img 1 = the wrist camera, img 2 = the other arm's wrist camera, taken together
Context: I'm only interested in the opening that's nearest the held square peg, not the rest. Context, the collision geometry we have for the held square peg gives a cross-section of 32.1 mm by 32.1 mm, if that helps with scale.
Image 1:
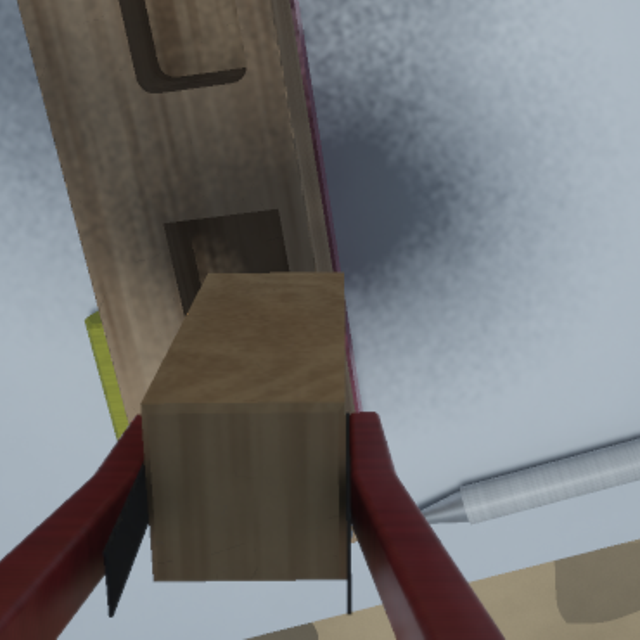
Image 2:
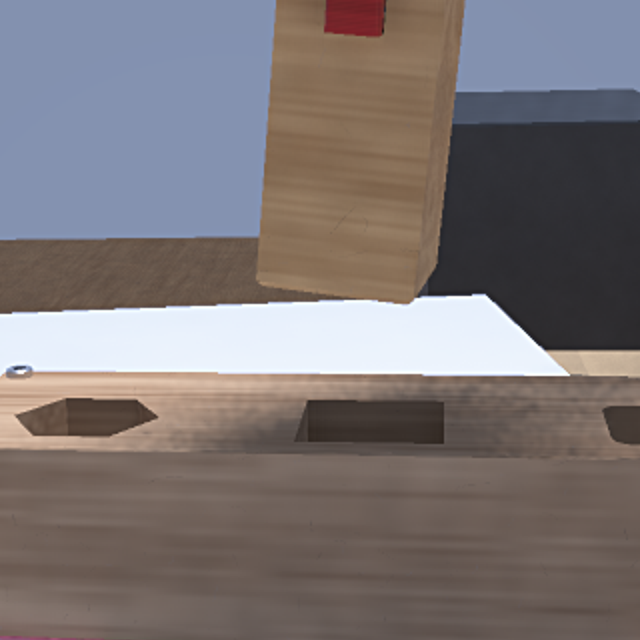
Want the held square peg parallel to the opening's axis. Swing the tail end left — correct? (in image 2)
yes
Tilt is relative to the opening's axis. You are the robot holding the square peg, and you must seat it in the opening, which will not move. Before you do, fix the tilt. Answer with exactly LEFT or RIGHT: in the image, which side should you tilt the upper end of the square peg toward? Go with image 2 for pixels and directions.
LEFT
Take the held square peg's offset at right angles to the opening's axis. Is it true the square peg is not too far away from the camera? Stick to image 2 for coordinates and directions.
Yes
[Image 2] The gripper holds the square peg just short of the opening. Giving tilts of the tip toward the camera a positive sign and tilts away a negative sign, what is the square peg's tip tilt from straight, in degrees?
-3°
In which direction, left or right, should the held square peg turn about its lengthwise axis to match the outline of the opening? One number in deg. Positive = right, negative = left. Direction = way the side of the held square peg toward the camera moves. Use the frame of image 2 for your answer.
8
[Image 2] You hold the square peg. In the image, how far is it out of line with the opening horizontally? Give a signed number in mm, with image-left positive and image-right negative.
+4.9 mm
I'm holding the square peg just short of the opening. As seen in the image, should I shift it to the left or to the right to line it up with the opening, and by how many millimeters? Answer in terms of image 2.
To the right, 4.9 mm
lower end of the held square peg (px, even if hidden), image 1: (278, 335)
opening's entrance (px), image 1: (231, 269)
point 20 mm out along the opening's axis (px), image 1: (219, 300)
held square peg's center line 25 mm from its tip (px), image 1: (269, 377)
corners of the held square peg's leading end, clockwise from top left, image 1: (214, 276), (339, 275), (340, 391), (219, 392)
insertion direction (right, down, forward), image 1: [0.03, -0.34, 0.94]
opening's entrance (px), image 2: (372, 420)
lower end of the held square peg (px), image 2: (348, 278)
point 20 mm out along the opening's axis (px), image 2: (371, 334)
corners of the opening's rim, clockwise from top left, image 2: (307, 399), (444, 401), (444, 443), (293, 441)
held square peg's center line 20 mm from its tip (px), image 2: (357, 184)
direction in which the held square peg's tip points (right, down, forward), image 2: [-0.06, 0.95, 0.31]
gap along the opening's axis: 0.0362 m
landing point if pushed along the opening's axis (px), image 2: (350, 442)
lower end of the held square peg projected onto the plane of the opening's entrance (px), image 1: (291, 275)
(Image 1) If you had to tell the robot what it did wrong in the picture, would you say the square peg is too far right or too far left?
I'd say it's too far right.
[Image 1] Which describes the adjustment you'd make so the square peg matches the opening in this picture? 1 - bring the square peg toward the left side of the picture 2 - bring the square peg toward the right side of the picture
1
